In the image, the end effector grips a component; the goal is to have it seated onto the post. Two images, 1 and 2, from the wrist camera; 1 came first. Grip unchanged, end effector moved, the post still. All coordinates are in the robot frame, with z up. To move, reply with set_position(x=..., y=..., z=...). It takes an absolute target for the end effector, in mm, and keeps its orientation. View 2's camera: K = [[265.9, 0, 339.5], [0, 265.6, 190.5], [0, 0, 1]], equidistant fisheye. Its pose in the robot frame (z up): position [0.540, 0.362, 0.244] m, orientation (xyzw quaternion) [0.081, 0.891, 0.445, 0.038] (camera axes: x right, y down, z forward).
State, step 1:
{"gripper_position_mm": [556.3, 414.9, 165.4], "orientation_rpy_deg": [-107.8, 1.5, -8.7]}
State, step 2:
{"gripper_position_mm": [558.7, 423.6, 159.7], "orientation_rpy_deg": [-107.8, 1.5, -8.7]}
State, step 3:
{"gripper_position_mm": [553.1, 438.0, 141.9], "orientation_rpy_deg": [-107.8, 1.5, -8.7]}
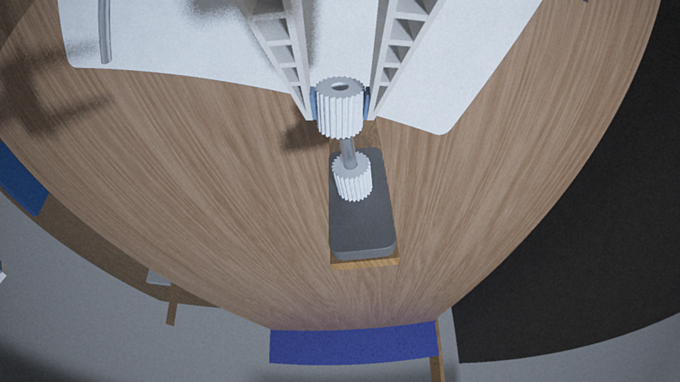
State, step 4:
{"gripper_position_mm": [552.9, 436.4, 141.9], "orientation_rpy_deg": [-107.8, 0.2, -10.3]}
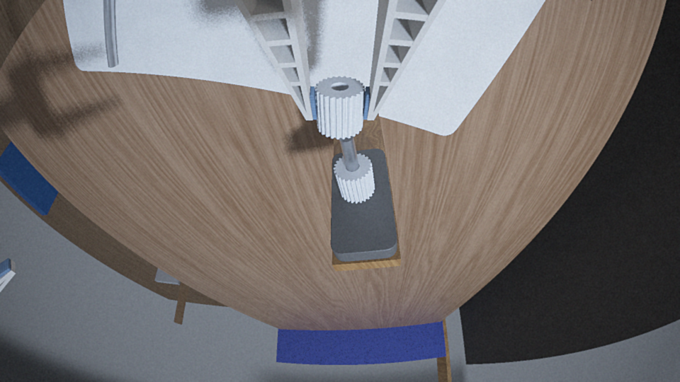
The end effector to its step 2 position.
set_position(x=558.7, y=423.6, z=159.7)
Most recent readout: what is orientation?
[-107.8, 0.2, -10.3]
